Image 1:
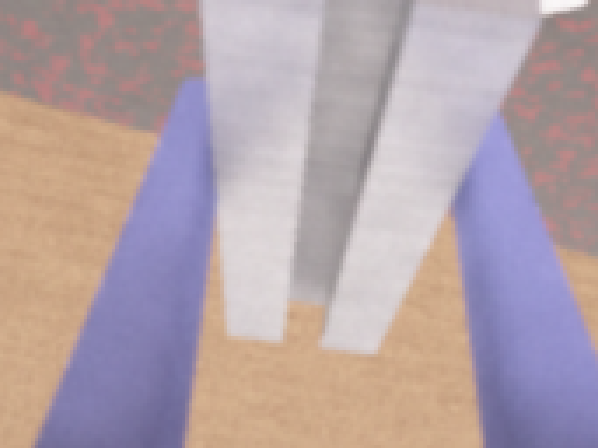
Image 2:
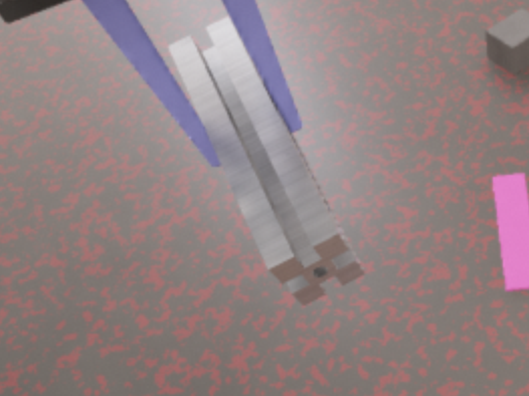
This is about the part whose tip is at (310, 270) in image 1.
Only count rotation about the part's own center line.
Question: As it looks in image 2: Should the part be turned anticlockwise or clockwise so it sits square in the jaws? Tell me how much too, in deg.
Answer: 6° clockwise

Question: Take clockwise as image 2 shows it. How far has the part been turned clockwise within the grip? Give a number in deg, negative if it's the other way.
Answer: -6

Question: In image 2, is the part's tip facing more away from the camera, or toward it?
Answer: toward
